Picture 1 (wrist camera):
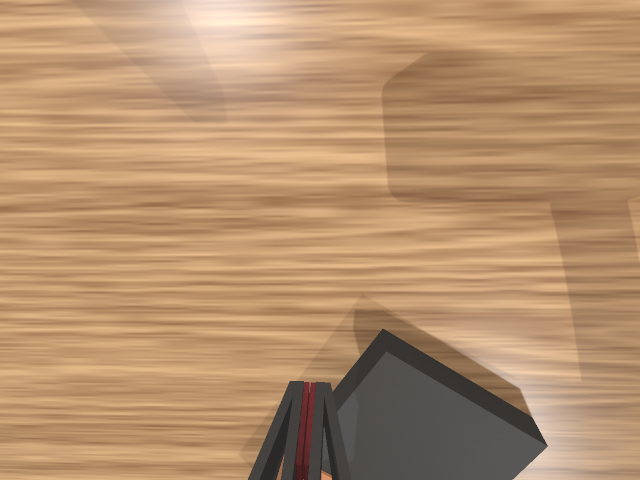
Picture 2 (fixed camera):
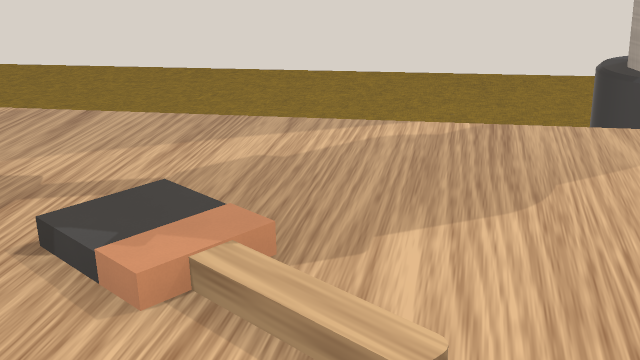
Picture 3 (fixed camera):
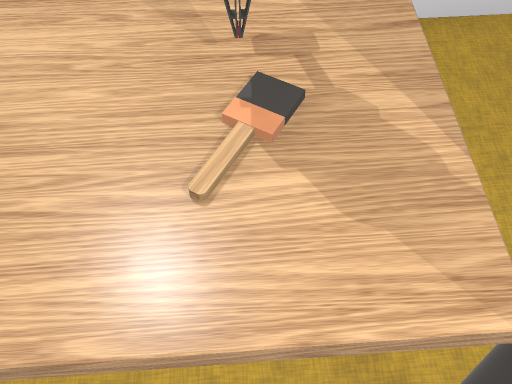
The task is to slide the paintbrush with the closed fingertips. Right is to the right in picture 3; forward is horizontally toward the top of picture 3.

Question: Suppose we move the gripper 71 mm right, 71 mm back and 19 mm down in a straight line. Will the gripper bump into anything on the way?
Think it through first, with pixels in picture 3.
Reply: Path of the gripper's tip: (238, 35) to (311, 99)
Height above the table: 48 mm to 29 mm
Nothing is in the way.
Answer: No.
